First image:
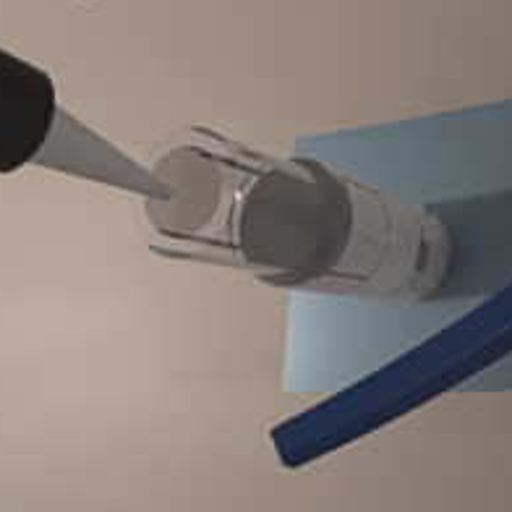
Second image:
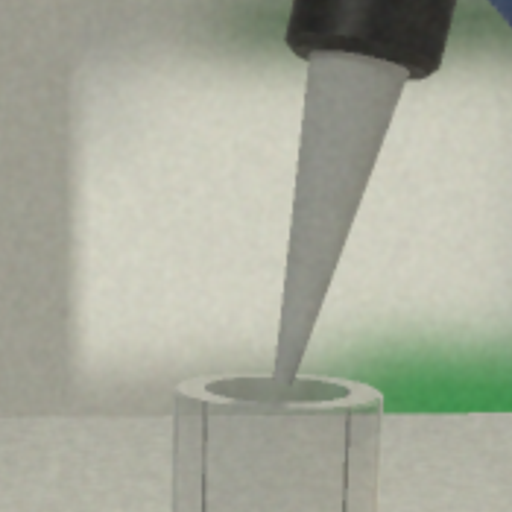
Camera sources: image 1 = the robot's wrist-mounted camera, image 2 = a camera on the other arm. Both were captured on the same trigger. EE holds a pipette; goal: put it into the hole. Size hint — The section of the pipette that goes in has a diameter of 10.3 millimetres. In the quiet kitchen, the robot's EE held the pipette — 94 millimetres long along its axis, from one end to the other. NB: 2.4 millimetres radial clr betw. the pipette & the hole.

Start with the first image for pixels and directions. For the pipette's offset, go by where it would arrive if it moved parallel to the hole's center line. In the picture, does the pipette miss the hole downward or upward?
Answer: It misses downward in the picture.

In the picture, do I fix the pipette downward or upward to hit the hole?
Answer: Fix it upward in the picture.

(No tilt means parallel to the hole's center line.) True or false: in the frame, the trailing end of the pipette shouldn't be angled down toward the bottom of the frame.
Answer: False

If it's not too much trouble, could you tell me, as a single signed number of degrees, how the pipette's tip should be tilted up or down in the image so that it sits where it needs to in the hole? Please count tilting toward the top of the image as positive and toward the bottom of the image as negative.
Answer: +7°

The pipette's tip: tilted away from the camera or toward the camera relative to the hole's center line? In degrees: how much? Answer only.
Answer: toward, 10°

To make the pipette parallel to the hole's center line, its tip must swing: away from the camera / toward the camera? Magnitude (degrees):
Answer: away, 10°
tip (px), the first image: (169, 195)
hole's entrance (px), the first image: (182, 191)
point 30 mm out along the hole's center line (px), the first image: (69, 158)
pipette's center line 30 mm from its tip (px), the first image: (40, 132)
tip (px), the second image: (282, 382)
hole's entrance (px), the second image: (276, 388)
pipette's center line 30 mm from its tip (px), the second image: (349, 101)
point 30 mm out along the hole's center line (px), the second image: (285, 95)
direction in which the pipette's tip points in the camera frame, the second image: [-0.21, 0.97, 0.12]
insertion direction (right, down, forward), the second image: [-0.01, 0.99, 0.13]
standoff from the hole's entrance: 0.3 mm
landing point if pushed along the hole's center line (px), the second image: (282, 385)
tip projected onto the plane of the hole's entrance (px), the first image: (170, 195)
